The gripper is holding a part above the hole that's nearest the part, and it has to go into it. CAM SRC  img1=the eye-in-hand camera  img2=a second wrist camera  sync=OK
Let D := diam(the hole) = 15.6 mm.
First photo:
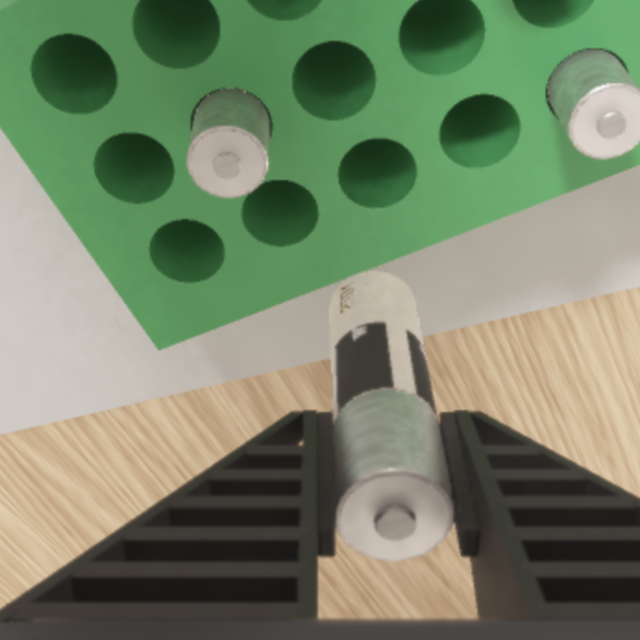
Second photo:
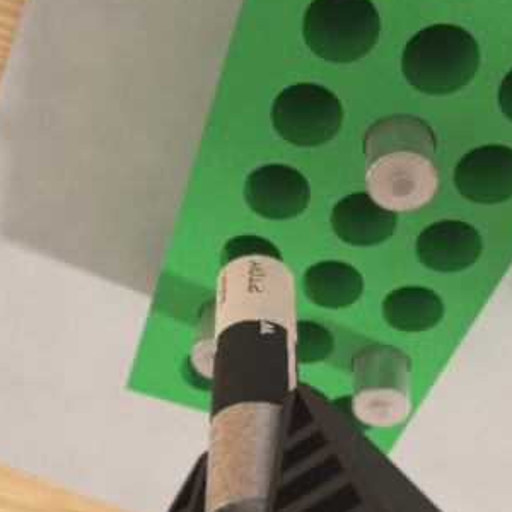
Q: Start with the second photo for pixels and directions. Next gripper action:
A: Swing the part's rear end 7° left and 3° toward the camera, pivoting on its leading end. Shift the part 1.2 mm right and 5.4 mm away from the camera. Then guide it straight in.
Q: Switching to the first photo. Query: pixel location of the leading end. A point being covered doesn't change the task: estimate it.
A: (372, 308)
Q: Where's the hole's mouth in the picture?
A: (377, 173)
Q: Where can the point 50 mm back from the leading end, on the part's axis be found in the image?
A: (394, 518)
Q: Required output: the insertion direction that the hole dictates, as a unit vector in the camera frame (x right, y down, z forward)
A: [-0.03, -0.57, 0.82]
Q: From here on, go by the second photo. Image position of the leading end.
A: (255, 282)
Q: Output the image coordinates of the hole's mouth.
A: (276, 192)
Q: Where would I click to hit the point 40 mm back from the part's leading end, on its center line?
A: (255, 466)
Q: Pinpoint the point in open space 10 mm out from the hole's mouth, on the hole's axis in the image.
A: (272, 217)
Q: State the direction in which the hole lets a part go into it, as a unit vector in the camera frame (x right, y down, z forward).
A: [0.11, -0.58, 0.81]
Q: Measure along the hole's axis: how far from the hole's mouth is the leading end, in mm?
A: 38.8 mm
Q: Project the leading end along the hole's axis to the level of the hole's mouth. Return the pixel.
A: (274, 172)
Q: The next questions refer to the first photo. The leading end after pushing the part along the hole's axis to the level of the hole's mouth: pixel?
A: (357, 192)
